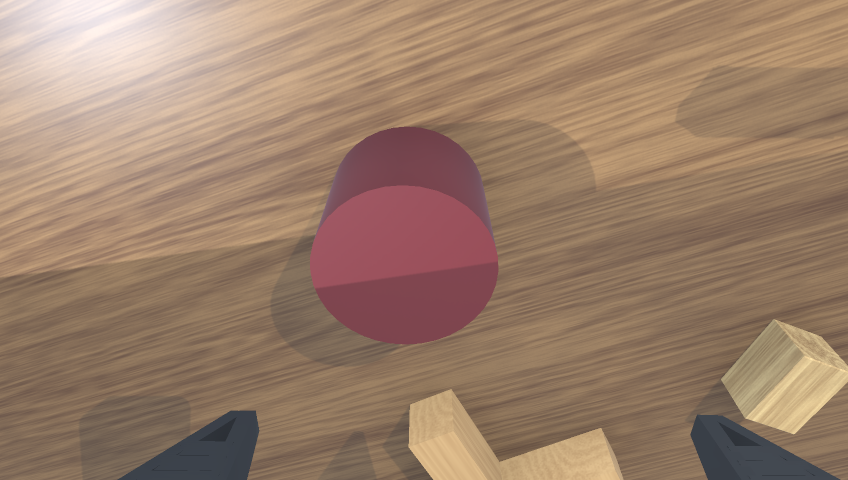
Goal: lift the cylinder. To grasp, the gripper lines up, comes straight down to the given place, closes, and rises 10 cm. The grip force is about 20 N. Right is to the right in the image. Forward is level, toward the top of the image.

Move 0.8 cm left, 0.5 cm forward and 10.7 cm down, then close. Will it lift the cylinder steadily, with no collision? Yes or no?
No

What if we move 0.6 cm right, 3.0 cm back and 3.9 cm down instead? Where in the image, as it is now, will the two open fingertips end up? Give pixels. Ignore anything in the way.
(335, 386) and (632, 389)
